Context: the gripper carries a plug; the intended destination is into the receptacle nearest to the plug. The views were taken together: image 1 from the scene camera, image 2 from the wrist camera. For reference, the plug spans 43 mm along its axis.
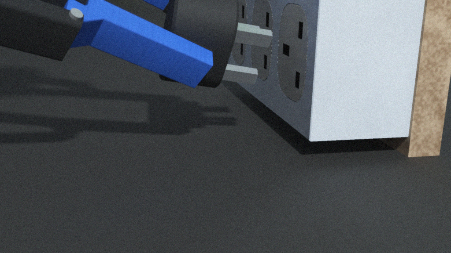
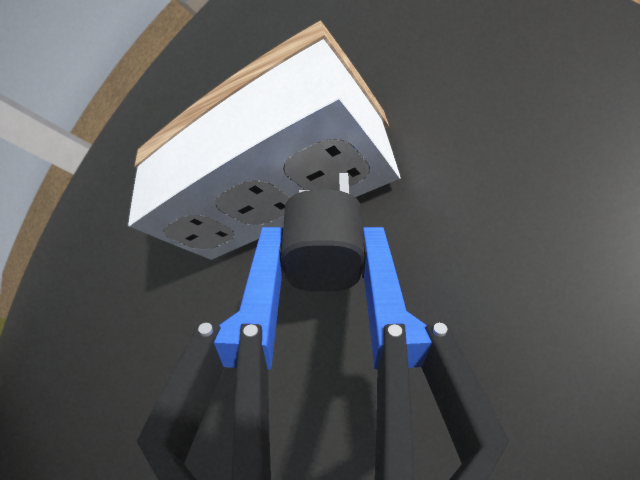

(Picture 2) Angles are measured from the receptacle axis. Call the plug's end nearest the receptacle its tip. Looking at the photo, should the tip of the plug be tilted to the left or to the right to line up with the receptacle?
To the left.
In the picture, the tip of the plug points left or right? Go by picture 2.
right
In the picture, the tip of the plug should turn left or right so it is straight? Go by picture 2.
left
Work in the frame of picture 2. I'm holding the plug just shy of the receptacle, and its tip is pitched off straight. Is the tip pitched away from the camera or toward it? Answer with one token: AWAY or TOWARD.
AWAY
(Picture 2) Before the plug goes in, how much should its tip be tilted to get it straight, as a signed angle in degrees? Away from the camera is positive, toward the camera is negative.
-7°
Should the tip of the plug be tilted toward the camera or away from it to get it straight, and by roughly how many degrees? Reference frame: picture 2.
Toward the camera, 7°
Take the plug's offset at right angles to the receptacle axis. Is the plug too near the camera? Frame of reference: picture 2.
Yes
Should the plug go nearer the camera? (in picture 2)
No
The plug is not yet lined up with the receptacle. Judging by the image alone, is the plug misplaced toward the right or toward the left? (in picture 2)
Toward the left
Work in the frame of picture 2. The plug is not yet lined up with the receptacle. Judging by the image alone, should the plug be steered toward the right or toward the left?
Toward the right
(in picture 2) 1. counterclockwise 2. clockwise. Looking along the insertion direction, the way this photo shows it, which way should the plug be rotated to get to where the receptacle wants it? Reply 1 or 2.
1
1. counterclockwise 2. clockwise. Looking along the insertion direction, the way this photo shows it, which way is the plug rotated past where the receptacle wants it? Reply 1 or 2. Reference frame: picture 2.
2
